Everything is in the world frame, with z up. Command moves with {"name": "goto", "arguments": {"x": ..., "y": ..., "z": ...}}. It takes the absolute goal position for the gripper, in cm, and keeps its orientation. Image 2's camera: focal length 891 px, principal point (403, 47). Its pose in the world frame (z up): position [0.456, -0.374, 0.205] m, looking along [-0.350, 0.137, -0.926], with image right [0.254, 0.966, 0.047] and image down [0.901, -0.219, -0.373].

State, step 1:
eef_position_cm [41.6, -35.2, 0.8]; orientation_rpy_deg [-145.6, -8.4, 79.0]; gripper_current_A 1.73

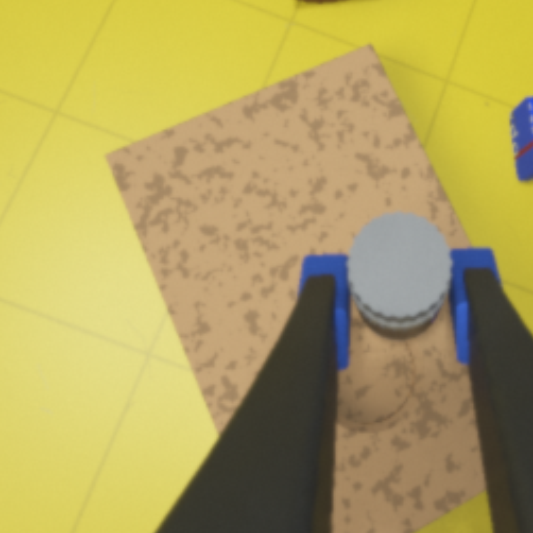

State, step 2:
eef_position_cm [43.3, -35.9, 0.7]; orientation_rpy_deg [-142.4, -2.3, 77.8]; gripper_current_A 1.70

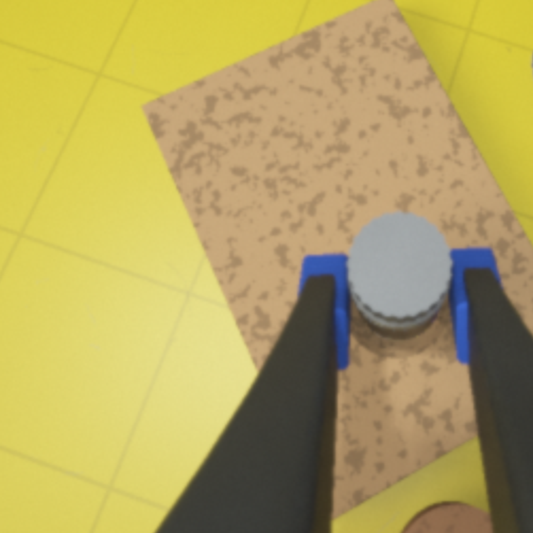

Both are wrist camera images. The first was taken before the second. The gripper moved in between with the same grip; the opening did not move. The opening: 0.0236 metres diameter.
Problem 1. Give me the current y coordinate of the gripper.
-35.9 cm

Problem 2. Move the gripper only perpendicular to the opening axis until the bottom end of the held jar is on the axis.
{"name": "goto", "arguments": {"x": 43.3, "y": -36.0, "z": 0.7}}

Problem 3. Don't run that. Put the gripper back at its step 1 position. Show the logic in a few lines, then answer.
Now at [43.3, -35.9, 0.7]
Move by [-1.7, 0.7, 0.1]
x: 43.3 - 1.7 = 41.6
y: -35.9 + 0.7 = -35.2
z: 0.7 + 0.1 = 0.8
Final answer: {"name": "goto", "arguments": {"x": 41.6, "y": -35.2, "z": 0.8}}
